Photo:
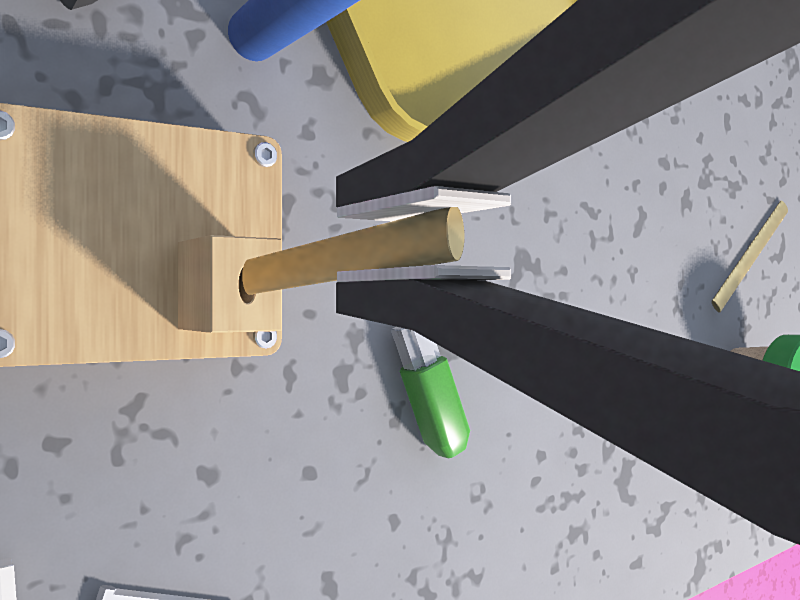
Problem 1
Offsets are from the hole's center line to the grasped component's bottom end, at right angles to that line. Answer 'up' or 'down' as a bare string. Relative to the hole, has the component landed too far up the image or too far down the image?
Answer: up
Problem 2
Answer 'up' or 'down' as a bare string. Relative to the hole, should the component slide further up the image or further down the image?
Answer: down
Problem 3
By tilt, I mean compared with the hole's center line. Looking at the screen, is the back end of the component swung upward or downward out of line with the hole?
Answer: upward
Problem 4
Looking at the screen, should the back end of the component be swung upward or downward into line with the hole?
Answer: downward
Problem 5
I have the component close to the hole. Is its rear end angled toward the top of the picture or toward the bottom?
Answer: Top
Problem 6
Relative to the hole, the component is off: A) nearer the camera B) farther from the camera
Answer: A
